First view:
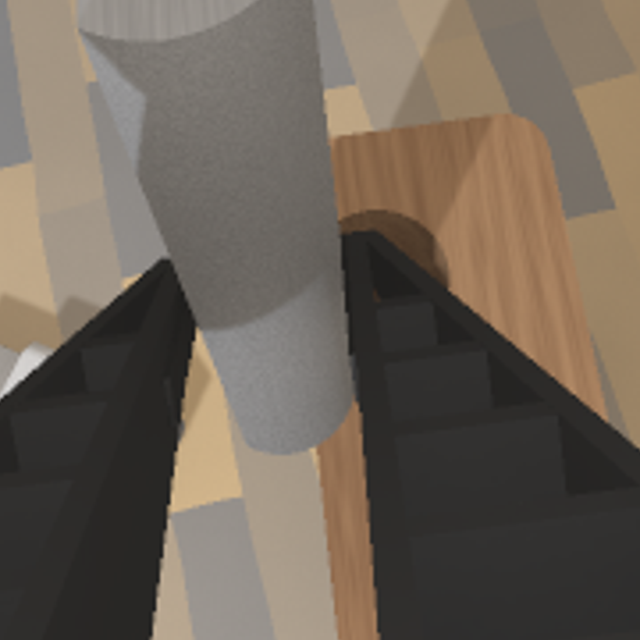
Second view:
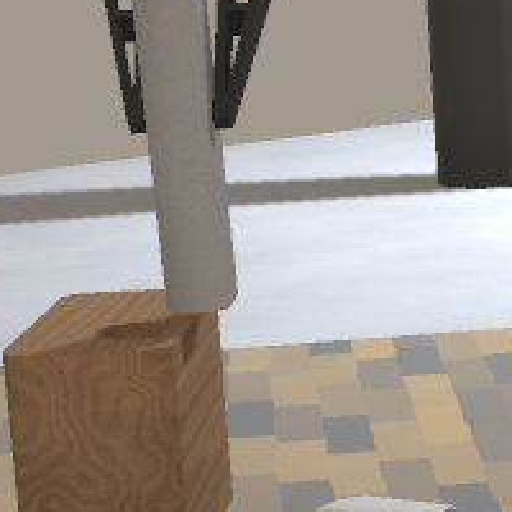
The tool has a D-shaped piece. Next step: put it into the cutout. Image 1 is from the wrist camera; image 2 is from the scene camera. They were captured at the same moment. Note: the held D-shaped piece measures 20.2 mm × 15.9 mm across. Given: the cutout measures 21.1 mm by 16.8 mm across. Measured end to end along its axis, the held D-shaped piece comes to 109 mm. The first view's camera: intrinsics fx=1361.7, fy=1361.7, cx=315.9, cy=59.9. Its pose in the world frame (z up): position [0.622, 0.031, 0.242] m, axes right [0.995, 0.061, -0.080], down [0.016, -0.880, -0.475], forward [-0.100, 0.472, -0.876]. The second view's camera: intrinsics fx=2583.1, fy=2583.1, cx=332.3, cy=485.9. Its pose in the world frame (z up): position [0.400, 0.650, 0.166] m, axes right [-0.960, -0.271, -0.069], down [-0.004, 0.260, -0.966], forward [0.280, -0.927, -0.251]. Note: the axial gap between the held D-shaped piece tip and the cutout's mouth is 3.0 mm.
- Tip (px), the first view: (283, 381)
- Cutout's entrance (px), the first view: (376, 277)
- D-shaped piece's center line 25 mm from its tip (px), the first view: (266, 320)
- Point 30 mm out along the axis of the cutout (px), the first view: (366, 197)
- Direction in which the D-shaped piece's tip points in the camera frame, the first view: [0.06, 0.50, 0.86]
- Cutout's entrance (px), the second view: (138, 330)
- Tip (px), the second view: (209, 303)
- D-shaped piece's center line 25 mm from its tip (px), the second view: (197, 199)
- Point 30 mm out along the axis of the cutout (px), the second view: (127, 202)
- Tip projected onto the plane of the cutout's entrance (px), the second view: (210, 315)
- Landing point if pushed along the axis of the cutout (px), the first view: (285, 386)

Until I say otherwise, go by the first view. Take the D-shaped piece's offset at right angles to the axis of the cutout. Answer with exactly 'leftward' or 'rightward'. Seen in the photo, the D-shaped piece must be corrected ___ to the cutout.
rightward

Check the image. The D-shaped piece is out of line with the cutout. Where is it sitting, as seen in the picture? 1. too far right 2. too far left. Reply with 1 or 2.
2

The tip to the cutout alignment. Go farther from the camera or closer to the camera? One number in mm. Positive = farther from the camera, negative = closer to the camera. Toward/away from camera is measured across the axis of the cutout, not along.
12.4

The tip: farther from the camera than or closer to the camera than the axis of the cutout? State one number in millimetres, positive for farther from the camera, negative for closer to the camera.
-12.4

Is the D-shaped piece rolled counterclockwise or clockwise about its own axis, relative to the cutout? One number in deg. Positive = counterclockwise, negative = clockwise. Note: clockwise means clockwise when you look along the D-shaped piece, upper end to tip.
0

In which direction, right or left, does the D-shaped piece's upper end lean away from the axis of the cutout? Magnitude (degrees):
2° right

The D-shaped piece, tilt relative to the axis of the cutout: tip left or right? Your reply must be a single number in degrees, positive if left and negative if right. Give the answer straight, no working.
2

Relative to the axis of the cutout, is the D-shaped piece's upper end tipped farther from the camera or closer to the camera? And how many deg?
1° farther

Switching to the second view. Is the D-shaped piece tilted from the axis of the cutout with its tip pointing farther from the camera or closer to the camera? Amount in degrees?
1° farther
